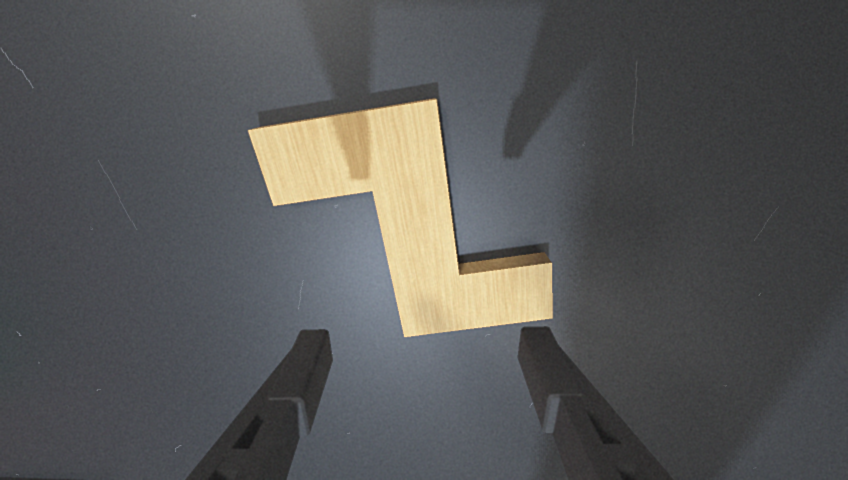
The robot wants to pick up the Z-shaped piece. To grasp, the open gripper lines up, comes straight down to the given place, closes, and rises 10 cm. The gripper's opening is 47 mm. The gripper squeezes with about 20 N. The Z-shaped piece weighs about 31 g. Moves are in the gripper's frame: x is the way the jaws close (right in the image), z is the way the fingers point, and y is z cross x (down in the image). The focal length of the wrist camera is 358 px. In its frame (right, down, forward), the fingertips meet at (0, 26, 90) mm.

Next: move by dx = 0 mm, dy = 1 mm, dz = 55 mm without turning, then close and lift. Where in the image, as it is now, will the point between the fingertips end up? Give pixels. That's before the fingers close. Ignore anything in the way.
(422, 251)

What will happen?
The fingers miss it, and close on air.
